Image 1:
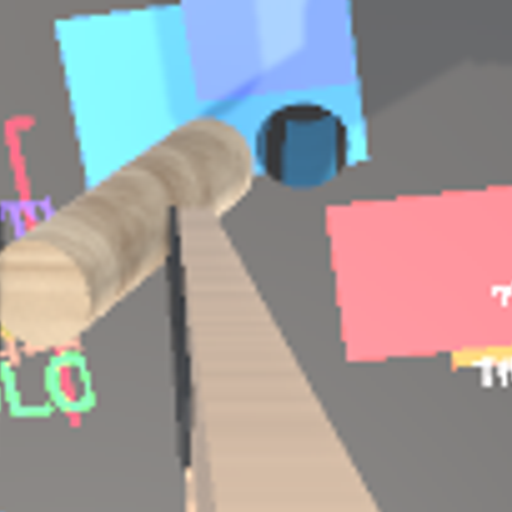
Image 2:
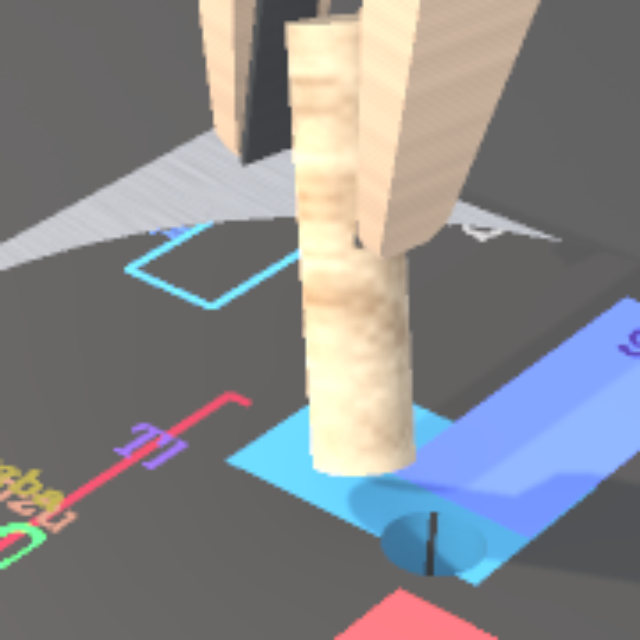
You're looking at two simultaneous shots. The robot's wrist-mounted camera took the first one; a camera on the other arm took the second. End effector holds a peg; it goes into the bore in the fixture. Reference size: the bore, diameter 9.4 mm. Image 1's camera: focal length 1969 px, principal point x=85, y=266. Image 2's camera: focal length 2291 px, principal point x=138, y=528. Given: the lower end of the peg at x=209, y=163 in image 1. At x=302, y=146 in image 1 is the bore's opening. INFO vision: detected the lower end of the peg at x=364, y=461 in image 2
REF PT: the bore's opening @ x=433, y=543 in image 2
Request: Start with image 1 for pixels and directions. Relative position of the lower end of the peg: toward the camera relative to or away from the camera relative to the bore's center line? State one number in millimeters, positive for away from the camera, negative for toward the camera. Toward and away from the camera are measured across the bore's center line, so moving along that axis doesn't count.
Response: +0.4
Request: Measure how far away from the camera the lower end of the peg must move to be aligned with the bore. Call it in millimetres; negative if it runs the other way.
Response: -0.4
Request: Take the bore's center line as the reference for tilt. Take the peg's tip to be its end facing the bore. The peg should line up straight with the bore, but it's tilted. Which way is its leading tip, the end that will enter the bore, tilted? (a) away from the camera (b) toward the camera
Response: a
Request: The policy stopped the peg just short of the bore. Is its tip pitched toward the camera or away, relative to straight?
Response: Its tip is pitched away from the camera.
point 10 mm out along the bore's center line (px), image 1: x=301, y=193
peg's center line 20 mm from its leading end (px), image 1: x=128, y=224
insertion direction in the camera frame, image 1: [0.10, -0.50, 0.86]
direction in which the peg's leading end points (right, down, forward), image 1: [0.41, -0.32, 0.85]
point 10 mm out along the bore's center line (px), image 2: x=441, y=450
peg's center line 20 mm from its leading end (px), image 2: x=352, y=239
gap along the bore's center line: 4.0 mm
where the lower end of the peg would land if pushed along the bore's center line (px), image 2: x=361, y=497
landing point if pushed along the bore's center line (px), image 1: x=211, y=144
